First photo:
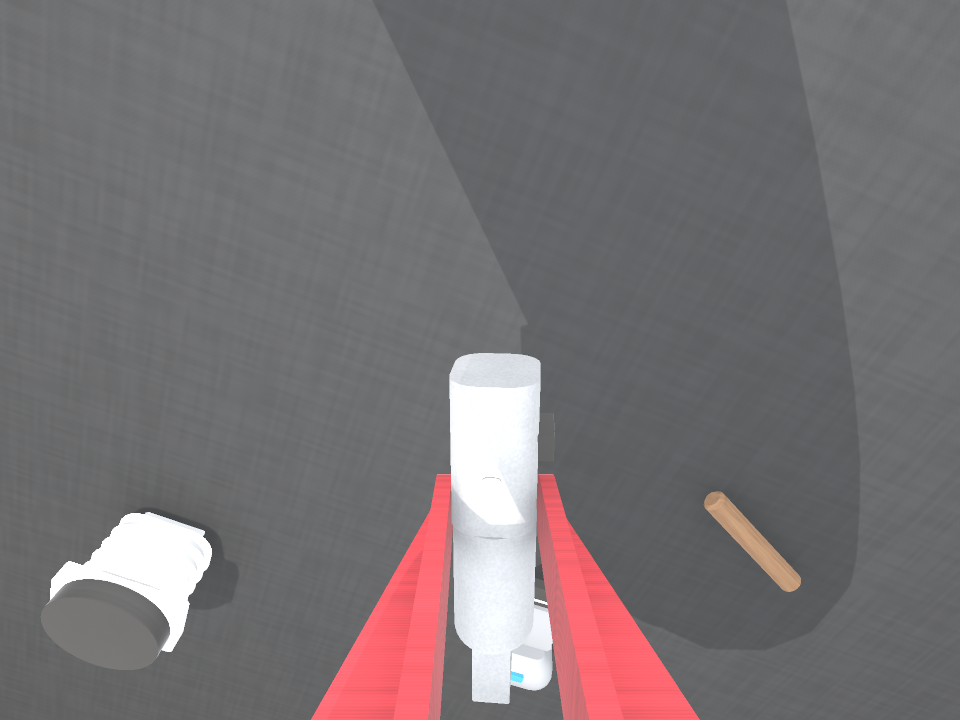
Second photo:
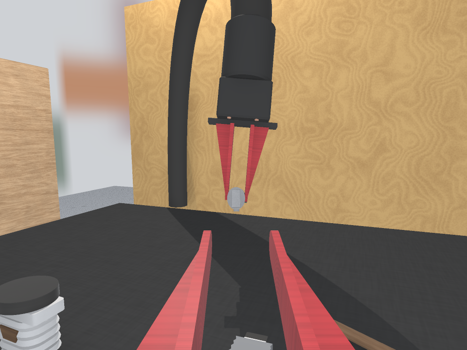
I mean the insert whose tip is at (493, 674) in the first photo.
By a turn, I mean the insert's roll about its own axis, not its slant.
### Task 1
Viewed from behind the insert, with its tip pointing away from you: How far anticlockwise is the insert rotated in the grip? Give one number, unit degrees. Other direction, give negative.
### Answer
-5

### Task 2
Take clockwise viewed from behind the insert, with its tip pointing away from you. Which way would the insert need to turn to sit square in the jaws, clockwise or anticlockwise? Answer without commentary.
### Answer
anticlockwise

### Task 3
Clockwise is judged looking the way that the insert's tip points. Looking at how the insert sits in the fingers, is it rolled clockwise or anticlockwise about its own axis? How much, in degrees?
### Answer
clockwise, 5°

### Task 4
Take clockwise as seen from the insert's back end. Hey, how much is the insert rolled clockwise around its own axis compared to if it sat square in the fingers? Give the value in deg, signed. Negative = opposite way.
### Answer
5
